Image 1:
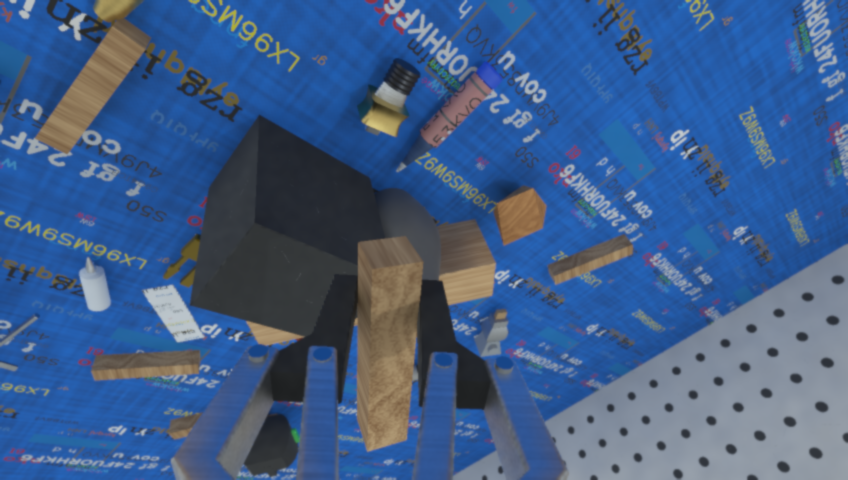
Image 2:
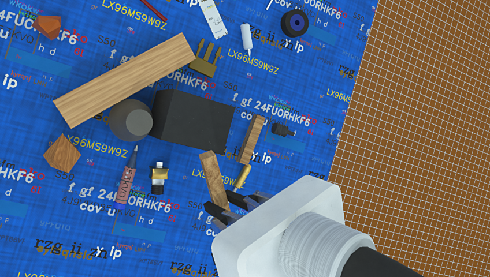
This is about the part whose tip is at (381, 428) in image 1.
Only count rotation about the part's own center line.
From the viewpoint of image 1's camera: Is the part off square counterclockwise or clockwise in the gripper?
counterclockwise

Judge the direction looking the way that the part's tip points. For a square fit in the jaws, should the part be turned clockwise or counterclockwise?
clockwise

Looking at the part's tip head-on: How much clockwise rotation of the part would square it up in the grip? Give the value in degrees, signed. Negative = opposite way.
-20.1

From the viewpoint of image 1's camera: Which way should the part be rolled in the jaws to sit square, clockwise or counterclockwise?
clockwise
